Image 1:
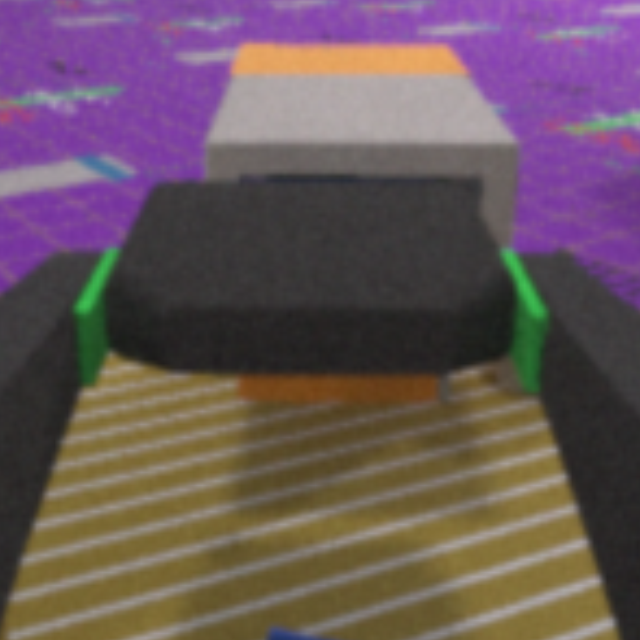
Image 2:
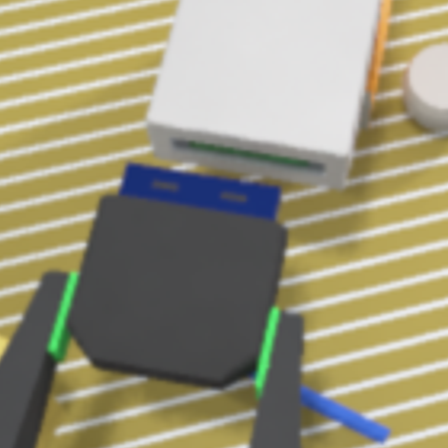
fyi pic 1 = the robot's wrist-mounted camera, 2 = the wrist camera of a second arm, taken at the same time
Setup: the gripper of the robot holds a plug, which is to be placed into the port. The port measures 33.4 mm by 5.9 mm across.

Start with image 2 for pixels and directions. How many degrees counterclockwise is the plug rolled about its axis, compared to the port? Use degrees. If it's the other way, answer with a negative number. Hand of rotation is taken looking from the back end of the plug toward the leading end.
0
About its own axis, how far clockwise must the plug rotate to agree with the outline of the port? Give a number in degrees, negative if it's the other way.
0
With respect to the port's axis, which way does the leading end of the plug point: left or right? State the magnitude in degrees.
0°
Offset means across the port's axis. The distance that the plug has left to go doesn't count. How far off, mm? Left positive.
7.4 mm
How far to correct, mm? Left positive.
-7.4 mm
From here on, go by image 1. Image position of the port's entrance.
[360, 195]
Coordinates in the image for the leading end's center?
[308, 198]
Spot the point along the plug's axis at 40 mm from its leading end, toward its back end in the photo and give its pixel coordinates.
[309, 325]
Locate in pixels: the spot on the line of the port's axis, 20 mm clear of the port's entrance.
[368, 245]
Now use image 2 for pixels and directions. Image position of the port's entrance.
[247, 157]
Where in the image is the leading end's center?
[205, 179]
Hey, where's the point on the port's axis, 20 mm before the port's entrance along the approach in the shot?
[227, 240]
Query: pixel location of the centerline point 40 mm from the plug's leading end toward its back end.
[161, 357]
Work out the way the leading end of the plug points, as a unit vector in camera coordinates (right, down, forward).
[0.17, -0.91, 0.37]
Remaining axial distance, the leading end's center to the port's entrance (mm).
8.1 mm
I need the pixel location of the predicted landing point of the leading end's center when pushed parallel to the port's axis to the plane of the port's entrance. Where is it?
[213, 146]
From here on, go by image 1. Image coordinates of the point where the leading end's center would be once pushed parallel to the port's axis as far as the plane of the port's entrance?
[308, 180]
